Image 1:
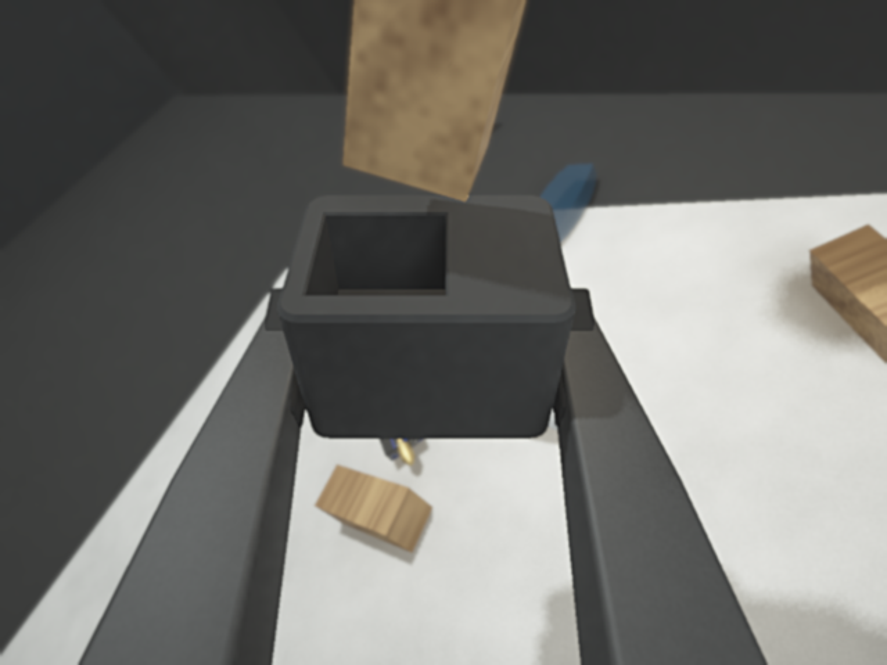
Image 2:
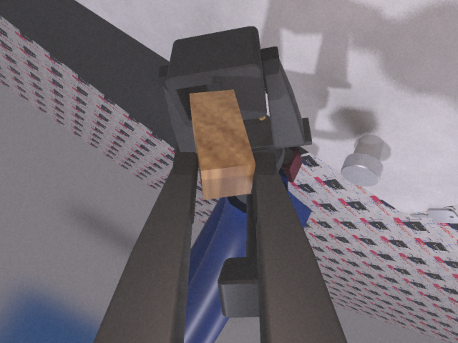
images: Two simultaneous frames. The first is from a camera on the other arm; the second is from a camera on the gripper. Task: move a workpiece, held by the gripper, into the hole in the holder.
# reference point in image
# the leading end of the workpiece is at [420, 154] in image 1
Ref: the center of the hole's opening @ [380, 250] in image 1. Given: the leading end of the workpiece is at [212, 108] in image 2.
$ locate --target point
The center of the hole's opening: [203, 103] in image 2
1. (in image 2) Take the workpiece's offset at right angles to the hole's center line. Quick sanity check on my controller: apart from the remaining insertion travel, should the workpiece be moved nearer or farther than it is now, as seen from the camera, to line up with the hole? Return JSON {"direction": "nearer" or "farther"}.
{"direction": "farther"}

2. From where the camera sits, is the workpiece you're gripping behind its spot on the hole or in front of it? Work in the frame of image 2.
In front

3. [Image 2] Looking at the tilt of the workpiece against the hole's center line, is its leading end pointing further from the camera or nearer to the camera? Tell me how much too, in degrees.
3° further

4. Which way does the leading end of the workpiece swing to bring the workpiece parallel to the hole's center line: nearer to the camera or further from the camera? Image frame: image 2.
nearer

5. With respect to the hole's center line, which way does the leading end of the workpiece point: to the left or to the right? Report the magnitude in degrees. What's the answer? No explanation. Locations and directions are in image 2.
10° left

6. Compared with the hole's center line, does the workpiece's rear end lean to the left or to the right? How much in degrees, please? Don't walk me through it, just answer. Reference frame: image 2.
10° right

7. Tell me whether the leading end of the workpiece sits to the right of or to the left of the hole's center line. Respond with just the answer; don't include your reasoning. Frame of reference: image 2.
right

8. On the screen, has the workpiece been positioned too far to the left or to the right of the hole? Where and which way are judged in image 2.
It has been positioned too far to the right.

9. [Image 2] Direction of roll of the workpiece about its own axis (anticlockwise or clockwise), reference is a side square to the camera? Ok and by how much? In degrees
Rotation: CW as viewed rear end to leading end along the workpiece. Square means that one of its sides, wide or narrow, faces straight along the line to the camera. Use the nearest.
8° clockwise

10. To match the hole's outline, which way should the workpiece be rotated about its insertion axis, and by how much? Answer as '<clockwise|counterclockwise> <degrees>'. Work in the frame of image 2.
counterclockwise 13

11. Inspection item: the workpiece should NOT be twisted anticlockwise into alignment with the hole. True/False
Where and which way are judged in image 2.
False

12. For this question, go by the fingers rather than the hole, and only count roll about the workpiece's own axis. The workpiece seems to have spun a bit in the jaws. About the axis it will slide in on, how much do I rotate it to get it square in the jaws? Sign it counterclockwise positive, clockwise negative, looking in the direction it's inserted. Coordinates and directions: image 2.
2°

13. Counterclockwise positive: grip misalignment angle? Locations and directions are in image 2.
-2°
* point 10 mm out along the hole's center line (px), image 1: [375, 198]
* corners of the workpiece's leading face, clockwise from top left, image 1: [381, 114], [487, 145], [465, 201], [342, 165]
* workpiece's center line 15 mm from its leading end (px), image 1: [437, 58]
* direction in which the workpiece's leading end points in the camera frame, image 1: [-0.19, 0.68, 0.70]
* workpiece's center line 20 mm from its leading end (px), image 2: [219, 141]
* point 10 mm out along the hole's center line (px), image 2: [202, 117]
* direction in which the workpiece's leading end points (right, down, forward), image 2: [-0.18, -0.79, 0.58]
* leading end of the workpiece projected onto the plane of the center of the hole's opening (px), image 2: [213, 89]
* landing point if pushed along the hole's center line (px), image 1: [422, 223]
